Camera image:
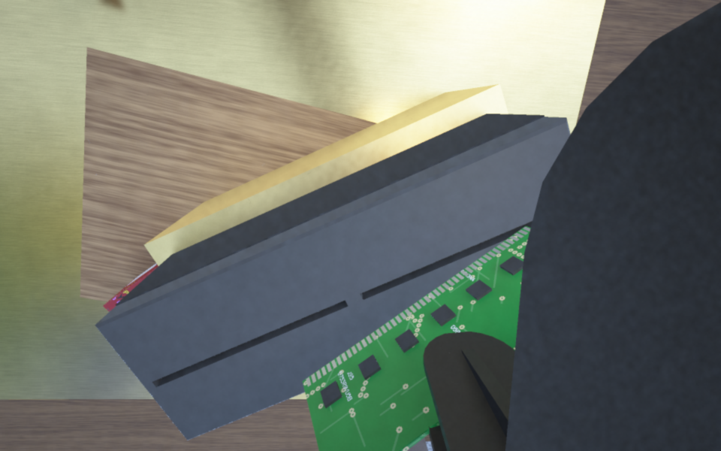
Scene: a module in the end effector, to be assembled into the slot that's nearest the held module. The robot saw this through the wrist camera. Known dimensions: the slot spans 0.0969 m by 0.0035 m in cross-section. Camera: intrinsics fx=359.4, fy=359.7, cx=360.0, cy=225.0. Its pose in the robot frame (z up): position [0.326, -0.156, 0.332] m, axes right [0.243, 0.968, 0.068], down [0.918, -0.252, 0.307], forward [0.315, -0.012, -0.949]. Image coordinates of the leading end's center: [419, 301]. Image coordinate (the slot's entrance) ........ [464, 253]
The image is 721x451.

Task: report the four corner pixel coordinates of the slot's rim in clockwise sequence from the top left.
[361, 293], [568, 205], [570, 212], [364, 299]

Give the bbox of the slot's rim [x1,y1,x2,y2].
[361, 205, 570, 299]

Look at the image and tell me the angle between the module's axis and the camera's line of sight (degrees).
40

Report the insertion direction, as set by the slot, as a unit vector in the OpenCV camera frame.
[-0.07, -0.31, 0.95]

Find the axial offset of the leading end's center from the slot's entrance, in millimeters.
31.2

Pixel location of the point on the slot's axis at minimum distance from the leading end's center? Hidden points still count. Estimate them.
[494, 287]

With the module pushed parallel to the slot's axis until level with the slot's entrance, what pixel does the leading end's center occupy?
[403, 264]

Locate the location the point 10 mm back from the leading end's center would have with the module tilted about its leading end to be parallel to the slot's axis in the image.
[426, 317]

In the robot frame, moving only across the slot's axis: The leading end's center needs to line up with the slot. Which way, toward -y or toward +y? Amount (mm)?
26.7 mm +y

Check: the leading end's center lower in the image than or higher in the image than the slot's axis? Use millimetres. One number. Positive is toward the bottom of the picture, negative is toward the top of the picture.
4.5

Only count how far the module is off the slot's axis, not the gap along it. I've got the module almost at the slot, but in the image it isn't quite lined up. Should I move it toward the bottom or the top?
top

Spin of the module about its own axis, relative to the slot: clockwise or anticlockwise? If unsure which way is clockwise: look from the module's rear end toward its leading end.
anticlockwise

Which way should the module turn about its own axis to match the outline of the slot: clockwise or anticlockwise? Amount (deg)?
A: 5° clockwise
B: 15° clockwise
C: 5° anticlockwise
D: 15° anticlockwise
A

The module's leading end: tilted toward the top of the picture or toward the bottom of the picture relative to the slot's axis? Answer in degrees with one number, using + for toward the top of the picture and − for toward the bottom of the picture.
0

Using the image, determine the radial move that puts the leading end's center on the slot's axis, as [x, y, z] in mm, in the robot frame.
[2.0, 26.7, 0.0]

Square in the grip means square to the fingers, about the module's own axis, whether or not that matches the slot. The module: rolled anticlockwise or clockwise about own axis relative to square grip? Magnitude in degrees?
26° anticlockwise

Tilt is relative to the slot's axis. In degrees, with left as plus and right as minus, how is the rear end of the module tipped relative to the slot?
-14°

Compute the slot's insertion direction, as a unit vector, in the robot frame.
[0.00, 0.00, -1.00]

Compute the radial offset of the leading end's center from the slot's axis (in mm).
26.8
